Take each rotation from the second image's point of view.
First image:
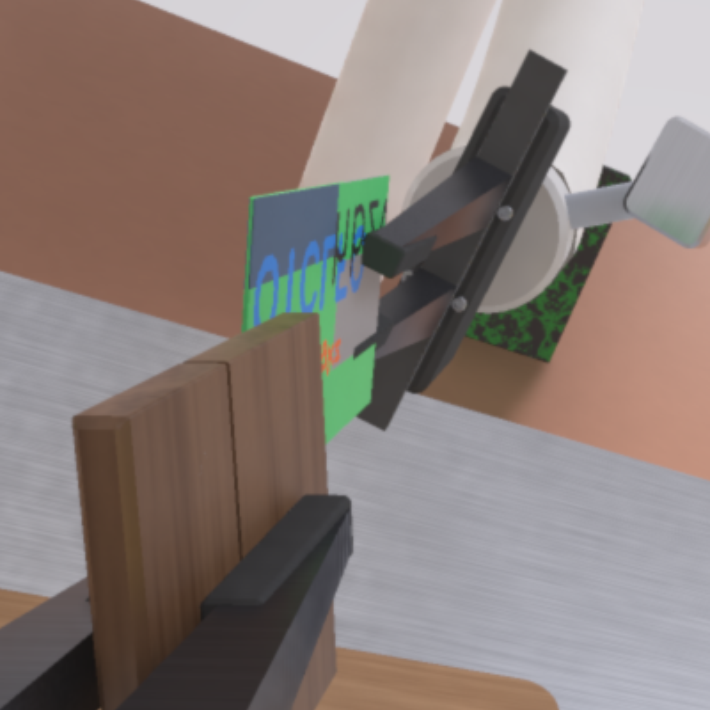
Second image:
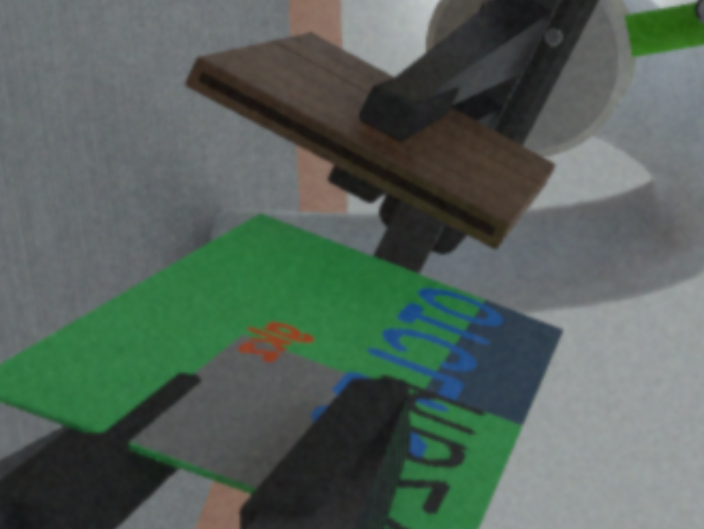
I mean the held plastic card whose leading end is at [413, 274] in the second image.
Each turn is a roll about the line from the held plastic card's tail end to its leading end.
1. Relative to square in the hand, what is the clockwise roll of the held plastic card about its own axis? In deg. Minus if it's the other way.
20
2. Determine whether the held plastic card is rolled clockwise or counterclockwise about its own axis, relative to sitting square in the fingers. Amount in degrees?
clockwise, 20°
